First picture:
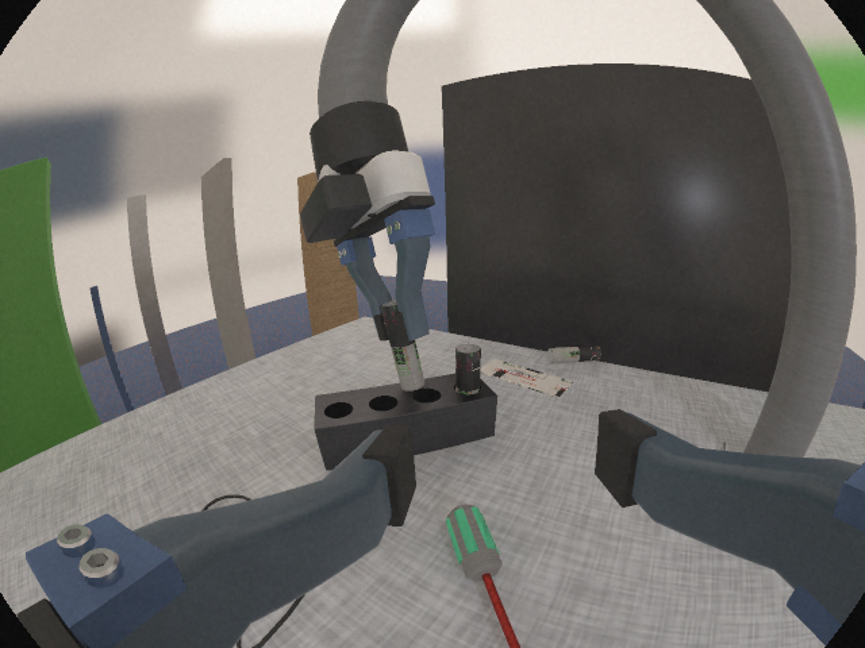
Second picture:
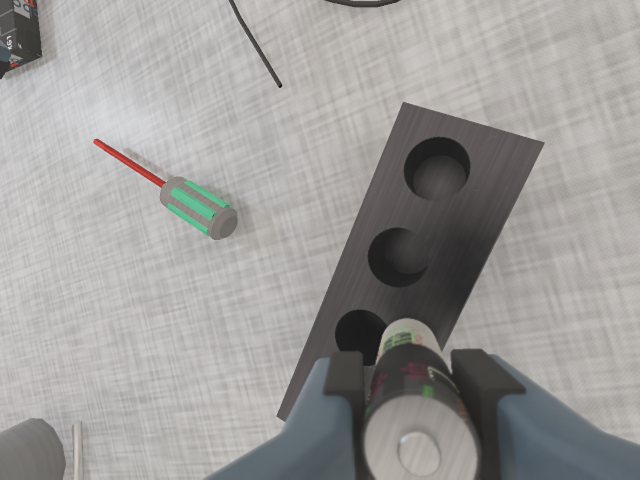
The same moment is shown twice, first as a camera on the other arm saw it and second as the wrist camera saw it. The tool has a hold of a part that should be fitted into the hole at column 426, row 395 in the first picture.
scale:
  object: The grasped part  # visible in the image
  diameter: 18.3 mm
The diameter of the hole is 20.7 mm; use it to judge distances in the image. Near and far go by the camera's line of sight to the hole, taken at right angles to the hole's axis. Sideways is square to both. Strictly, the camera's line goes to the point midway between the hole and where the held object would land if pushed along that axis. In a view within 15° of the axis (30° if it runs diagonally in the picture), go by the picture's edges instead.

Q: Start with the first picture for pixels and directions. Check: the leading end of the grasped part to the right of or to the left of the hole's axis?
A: left

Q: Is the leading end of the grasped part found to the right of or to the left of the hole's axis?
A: left

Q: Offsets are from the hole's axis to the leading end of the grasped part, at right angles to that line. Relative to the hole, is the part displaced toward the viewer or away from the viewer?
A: Away from the viewer

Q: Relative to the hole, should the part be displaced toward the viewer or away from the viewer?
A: Toward the viewer

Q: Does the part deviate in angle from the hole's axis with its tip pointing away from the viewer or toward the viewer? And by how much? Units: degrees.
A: toward, 2 deg

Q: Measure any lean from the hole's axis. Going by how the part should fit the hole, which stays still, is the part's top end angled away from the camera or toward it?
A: The top end is angled 2 degrees away from the camera.

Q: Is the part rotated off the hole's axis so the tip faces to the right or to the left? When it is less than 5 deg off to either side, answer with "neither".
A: right

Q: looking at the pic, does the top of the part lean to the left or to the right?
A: left

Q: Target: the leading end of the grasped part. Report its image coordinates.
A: (413, 385)

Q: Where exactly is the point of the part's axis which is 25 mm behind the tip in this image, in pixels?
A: (405, 355)

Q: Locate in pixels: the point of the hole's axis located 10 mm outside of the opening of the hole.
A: (426, 383)

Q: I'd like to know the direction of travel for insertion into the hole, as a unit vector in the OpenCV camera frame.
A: [0.03, 0.95, 0.32]

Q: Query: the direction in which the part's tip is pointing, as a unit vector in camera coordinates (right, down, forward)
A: [0.19, 0.94, 0.28]

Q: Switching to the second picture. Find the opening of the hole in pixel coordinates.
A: (362, 337)

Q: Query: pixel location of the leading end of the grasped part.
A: (408, 345)

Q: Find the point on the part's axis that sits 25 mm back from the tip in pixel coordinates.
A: (410, 368)

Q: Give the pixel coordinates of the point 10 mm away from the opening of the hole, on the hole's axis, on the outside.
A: (354, 347)

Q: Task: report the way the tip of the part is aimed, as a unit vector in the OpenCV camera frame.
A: [0.23, 0.05, 0.97]

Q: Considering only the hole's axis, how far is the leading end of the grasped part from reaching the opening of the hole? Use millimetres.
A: 1.5 mm

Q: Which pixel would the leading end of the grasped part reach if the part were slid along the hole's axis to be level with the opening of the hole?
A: (409, 344)

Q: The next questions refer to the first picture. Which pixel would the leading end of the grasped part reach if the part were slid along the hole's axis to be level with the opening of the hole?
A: (413, 387)
